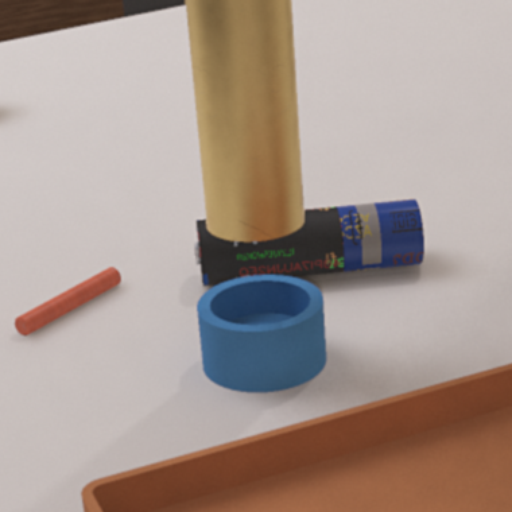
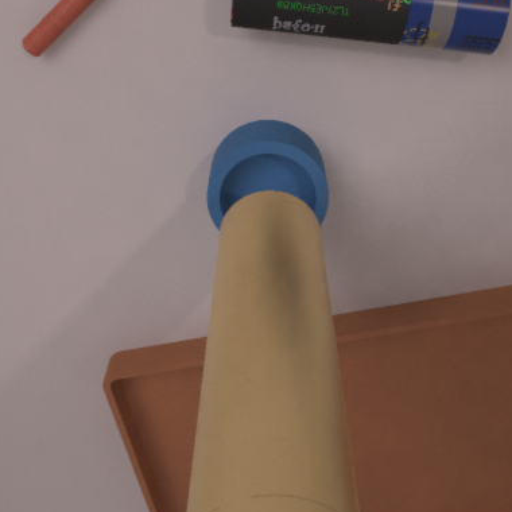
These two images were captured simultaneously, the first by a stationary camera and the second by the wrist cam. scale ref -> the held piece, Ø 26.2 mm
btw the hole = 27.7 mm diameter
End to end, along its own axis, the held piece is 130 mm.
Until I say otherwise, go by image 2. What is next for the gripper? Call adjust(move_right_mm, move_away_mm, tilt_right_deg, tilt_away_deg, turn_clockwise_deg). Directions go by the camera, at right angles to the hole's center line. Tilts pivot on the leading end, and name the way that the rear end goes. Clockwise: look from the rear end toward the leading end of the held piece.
adjust(-0.5, -0.1, 0, 0, 0)
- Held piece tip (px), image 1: [255, 221]
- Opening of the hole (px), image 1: [260, 302]
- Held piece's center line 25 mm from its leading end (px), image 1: [248, 132]
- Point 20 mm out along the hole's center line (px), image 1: [254, 235]
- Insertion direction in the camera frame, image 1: [0.07, 0.89, 0.45]
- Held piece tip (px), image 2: [270, 237]
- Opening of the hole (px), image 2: [267, 199]
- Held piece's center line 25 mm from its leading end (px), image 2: [270, 286]
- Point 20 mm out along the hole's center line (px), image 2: [268, 230]
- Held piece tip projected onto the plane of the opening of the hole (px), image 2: [269, 199]
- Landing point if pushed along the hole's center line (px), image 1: [261, 301]

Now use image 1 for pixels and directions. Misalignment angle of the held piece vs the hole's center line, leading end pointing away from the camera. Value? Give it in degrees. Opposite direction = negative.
0.0
